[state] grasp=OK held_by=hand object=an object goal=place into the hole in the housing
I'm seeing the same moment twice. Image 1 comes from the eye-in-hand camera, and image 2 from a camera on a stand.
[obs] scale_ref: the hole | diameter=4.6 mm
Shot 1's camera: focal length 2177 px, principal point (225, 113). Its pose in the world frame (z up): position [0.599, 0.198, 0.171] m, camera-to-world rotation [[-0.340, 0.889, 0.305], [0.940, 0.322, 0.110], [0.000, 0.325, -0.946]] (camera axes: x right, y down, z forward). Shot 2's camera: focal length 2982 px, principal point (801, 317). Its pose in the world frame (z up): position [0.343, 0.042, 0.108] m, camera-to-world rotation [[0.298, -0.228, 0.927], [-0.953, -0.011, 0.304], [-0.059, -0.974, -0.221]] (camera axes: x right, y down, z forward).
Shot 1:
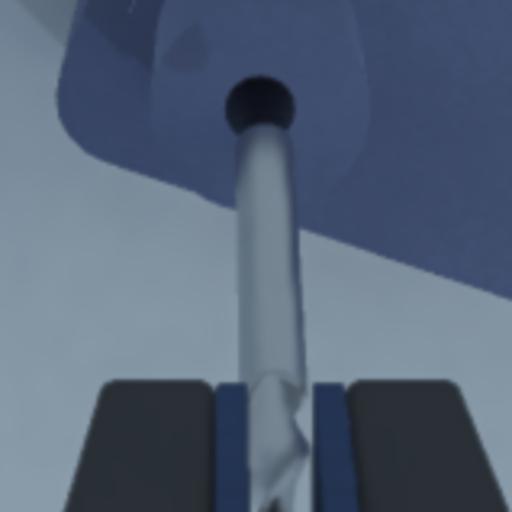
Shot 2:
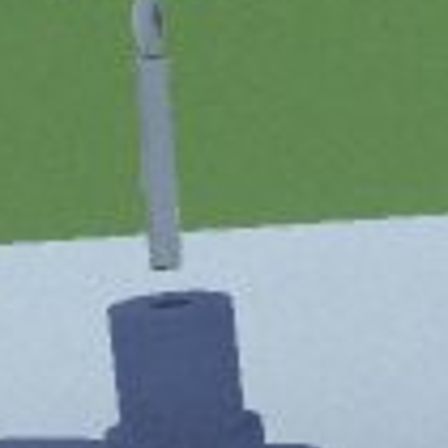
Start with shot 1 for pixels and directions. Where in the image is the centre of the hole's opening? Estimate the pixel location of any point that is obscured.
(260, 109)
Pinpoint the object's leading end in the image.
(264, 146)
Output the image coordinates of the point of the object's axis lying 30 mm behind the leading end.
(276, 466)
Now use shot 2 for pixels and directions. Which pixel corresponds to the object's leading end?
(166, 269)
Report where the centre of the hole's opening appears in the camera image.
(170, 303)
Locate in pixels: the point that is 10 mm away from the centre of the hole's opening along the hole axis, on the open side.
(160, 219)
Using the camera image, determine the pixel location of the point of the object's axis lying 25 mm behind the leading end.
(150, 55)
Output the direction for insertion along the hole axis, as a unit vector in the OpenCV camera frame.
[0.06, 0.97, 0.22]
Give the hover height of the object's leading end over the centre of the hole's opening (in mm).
4 mm
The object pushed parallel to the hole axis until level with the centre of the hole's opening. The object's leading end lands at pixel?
(169, 301)
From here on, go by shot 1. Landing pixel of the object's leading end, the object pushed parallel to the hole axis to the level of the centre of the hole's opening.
(263, 125)
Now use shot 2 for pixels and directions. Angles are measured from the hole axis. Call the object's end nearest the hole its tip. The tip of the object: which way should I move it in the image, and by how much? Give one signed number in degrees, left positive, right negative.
-2°
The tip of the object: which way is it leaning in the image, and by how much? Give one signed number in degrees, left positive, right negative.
2°
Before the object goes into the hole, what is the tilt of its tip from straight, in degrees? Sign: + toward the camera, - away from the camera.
+13°
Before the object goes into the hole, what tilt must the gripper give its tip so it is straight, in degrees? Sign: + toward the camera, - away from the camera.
-13°
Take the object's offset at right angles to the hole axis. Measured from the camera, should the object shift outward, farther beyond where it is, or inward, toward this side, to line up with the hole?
Inward
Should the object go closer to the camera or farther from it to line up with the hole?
Closer
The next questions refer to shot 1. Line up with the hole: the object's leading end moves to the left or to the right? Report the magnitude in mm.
0 mm
